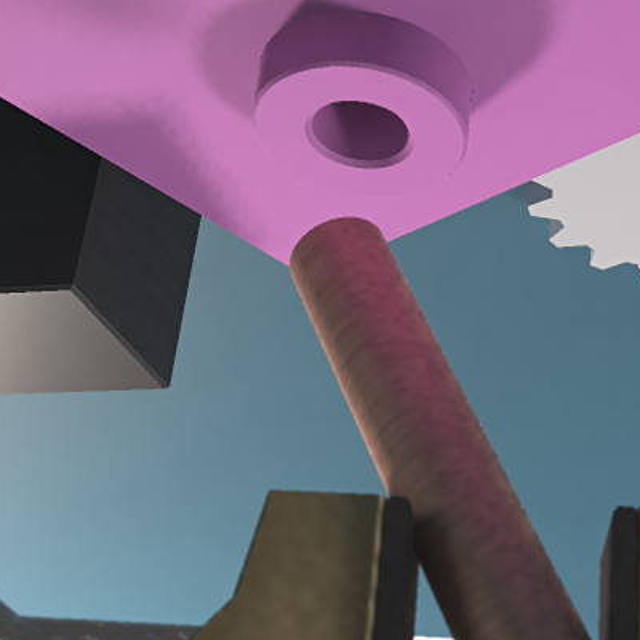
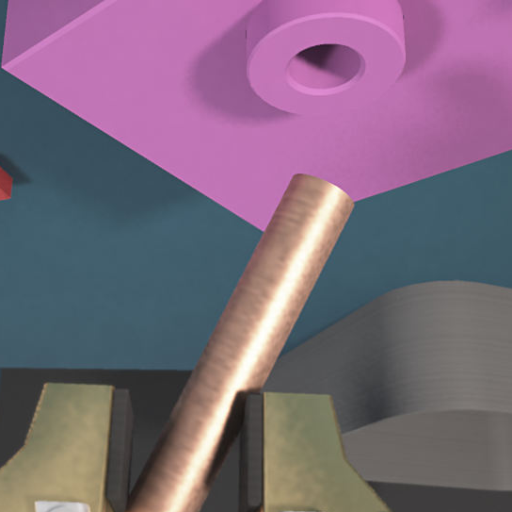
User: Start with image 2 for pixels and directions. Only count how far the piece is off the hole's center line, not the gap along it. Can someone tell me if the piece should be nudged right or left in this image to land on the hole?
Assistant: It should be nudged right.

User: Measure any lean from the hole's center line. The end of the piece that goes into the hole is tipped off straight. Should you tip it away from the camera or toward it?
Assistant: away

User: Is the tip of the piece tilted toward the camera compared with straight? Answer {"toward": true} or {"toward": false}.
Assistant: {"toward": true}

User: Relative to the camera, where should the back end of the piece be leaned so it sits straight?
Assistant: Toward the camera

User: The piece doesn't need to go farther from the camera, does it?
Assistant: No, it doesn't.

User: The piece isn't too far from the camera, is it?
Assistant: Yes, it is.

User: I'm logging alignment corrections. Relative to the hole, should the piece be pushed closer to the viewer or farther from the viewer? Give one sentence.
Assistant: It should be pushed closer to the viewer.

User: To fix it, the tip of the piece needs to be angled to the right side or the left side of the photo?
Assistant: It needs to be angled to the left side.
